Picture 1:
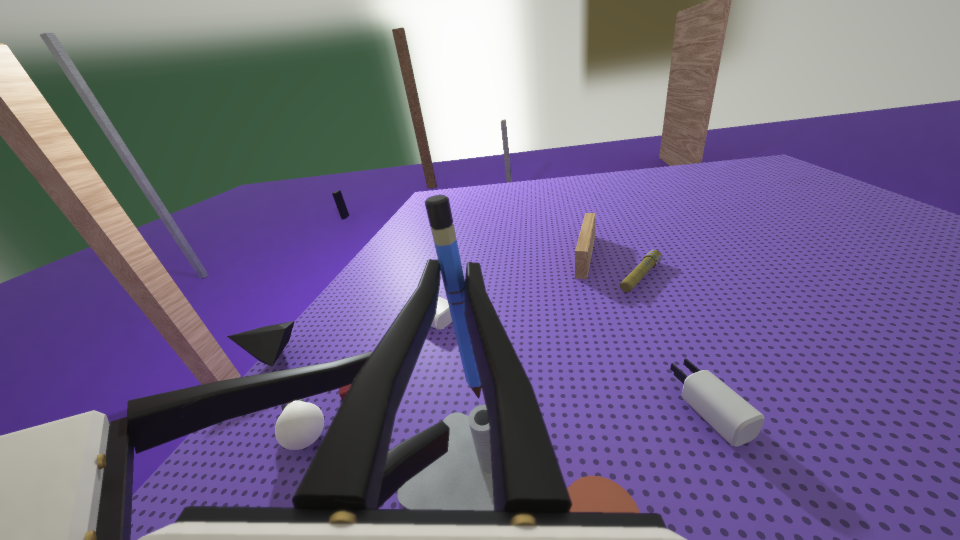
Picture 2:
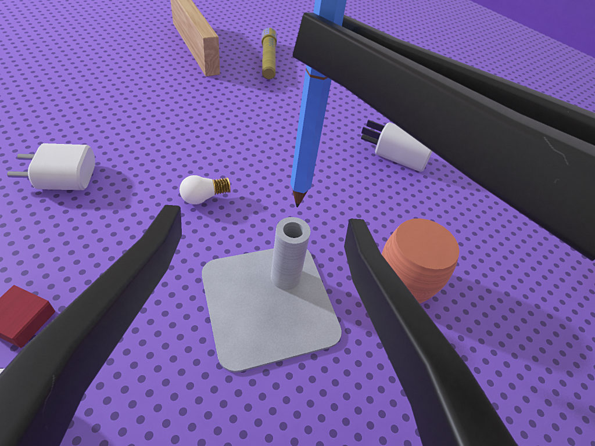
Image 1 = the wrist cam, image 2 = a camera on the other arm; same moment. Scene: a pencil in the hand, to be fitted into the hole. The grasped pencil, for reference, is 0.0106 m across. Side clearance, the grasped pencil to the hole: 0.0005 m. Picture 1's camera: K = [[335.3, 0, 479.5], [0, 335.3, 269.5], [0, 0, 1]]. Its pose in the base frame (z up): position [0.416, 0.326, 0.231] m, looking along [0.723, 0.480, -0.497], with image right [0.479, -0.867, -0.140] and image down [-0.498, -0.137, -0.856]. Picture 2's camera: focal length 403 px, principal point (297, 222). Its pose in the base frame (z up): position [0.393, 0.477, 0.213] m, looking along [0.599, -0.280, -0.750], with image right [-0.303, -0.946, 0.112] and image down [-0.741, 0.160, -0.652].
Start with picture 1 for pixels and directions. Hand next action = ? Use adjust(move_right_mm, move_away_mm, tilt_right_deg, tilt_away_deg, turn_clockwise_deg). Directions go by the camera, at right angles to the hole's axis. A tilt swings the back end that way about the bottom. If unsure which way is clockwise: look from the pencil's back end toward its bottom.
adjust(0.0, 0.0, 0, 0, 0)
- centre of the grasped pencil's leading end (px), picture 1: (478, 397)
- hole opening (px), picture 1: (482, 417)
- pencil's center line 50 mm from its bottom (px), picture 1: (465, 336)
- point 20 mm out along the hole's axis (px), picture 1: (478, 396)
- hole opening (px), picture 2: (293, 229)
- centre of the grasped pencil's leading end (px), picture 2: (297, 206)
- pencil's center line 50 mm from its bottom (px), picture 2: (310, 127)
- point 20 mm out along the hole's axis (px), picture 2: (297, 205)
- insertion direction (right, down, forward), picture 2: [-0.11, 0.65, 0.75]
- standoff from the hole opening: 19 mm
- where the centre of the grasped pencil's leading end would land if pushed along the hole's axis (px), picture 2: (293, 229)
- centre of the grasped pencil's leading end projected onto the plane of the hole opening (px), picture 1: (482, 417)
